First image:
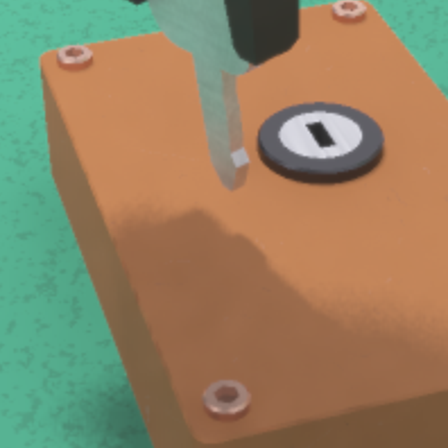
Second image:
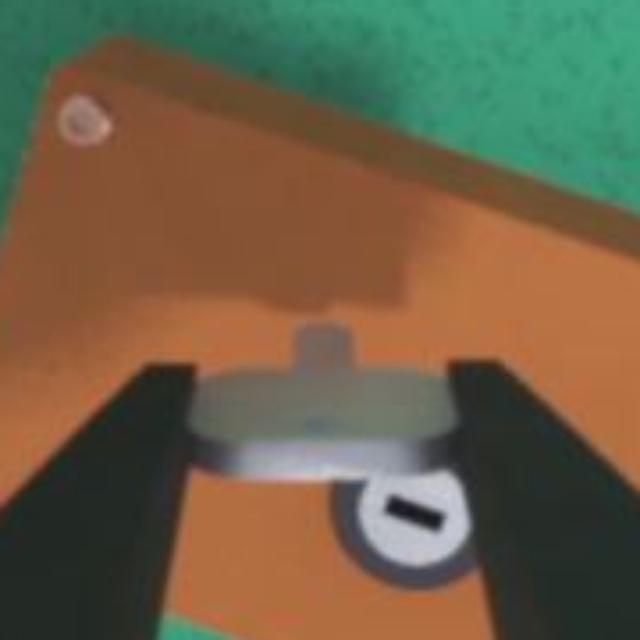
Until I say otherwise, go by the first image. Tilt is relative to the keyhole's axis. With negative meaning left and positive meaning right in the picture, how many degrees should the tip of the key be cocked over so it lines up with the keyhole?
-7°
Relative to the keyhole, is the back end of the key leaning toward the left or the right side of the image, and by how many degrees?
Toward the left side, 7 degrees
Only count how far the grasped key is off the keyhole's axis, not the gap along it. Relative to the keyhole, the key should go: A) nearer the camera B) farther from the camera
B
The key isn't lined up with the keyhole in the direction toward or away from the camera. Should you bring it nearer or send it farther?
Farther
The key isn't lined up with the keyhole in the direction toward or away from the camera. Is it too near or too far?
Too near
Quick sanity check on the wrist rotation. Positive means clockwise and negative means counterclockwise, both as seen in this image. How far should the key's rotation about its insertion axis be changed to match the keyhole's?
19°
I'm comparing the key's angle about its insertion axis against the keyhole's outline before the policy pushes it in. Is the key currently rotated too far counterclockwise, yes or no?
Yes.
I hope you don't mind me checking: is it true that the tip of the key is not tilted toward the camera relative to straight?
No
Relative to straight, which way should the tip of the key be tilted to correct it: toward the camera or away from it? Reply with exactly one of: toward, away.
away
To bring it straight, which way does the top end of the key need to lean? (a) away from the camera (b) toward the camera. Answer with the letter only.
b
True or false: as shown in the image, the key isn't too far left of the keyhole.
False
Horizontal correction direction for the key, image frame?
right
